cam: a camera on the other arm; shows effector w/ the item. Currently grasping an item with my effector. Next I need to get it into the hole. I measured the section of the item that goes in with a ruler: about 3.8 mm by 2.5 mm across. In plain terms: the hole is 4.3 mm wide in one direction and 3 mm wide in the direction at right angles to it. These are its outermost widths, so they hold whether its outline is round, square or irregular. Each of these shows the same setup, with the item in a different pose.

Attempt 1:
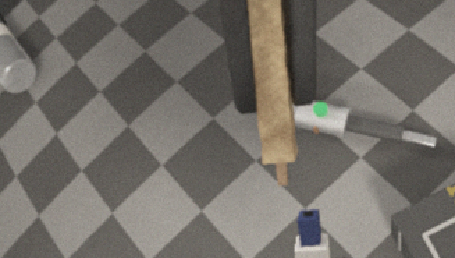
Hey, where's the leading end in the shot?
[283, 183]

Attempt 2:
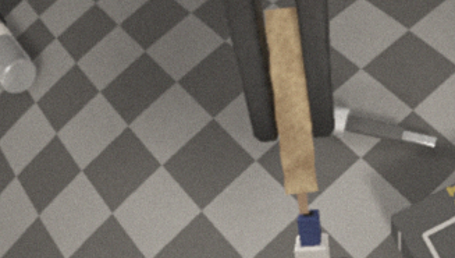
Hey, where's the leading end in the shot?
[303, 211]

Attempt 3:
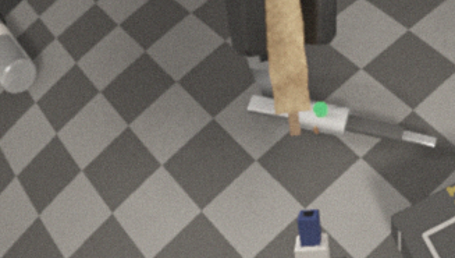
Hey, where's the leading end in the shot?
[295, 132]

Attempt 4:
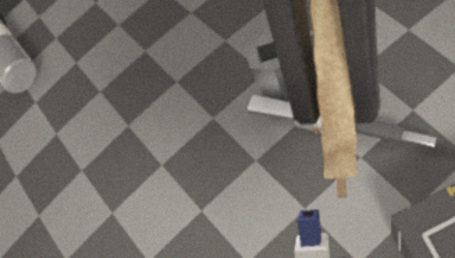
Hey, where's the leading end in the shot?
[342, 195]

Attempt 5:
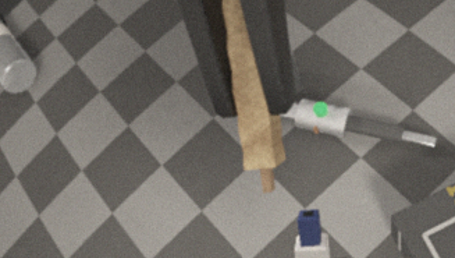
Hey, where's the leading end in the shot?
[269, 191]

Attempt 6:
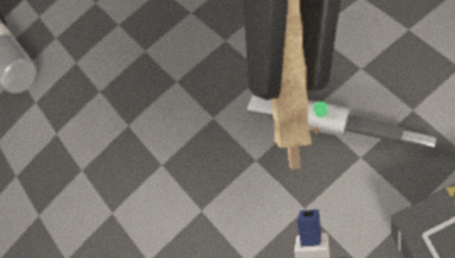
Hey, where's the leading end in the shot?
[295, 167]

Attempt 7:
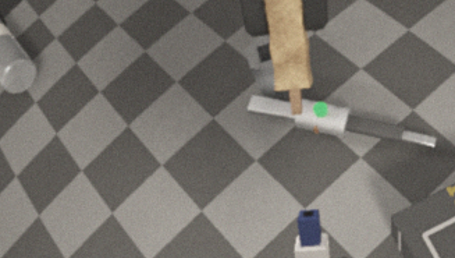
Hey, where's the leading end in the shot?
[297, 113]

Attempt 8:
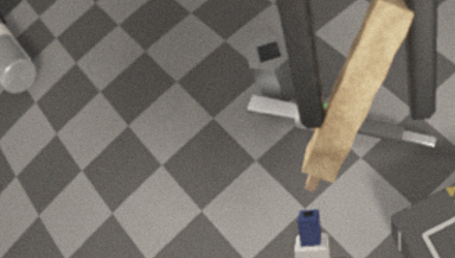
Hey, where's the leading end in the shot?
[310, 186]
